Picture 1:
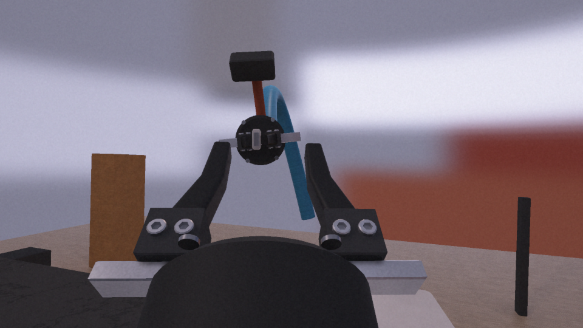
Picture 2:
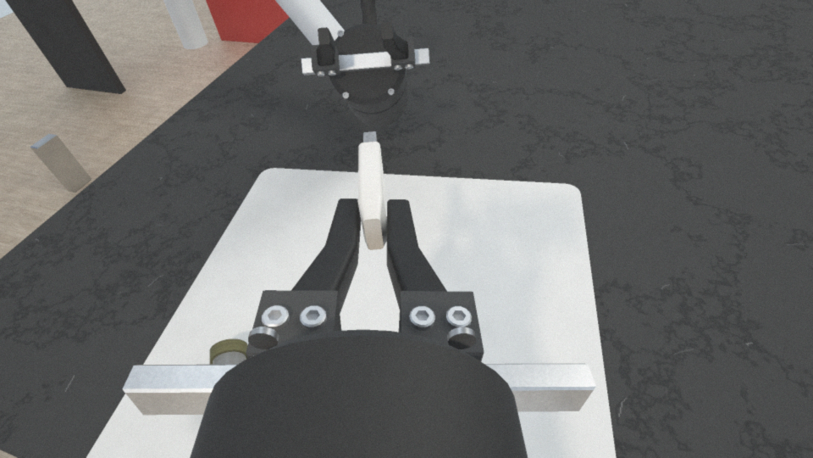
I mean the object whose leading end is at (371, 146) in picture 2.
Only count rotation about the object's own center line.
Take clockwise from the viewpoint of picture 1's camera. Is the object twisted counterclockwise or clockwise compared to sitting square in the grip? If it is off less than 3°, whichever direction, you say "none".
clockwise
